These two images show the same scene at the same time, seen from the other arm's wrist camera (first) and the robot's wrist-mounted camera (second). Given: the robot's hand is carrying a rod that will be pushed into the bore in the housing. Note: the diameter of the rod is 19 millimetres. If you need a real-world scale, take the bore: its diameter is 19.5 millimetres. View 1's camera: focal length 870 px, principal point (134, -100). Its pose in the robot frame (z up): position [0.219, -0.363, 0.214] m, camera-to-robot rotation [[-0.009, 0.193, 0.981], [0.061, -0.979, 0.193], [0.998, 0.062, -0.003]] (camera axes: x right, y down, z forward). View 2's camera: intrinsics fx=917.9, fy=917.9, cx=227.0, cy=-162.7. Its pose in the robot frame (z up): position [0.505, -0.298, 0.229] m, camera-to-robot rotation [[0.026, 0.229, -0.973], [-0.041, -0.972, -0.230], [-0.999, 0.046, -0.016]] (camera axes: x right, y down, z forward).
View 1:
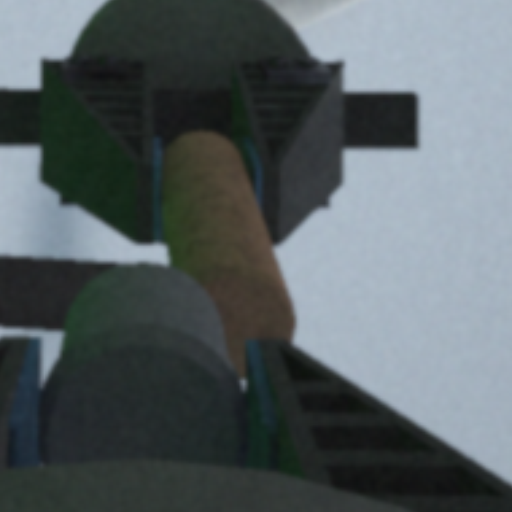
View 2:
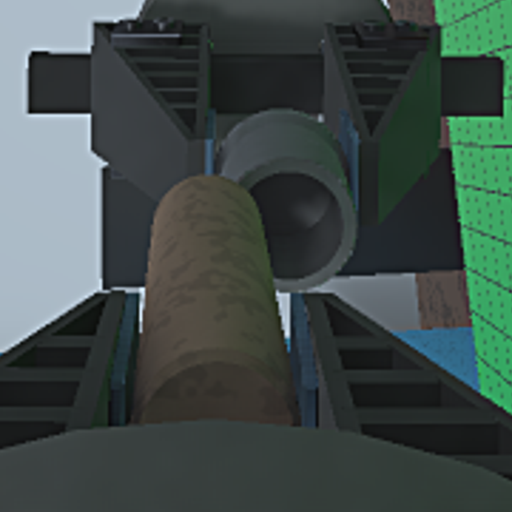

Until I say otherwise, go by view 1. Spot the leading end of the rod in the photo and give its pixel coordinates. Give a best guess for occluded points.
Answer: (236, 327)
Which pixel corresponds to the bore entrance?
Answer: (143, 340)
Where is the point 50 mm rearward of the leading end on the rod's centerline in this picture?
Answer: (205, 192)
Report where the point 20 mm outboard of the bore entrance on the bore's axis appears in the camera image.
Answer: (143, 281)
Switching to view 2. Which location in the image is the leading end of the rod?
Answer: (207, 228)
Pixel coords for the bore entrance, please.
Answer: (289, 226)
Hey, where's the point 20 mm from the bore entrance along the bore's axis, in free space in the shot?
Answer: (298, 283)
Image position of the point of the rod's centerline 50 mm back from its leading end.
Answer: (213, 384)
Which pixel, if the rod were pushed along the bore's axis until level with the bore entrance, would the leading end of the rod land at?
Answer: (207, 221)
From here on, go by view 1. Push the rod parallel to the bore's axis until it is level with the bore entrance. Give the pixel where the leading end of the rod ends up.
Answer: (238, 336)
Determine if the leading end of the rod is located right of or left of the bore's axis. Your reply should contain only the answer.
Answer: Right
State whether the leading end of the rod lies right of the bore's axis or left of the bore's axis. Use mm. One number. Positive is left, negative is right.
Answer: -14.5
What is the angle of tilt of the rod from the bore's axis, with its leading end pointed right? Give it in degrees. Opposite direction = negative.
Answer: 1
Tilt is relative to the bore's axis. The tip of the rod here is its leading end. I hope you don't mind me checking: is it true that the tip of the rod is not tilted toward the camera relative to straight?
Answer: Yes
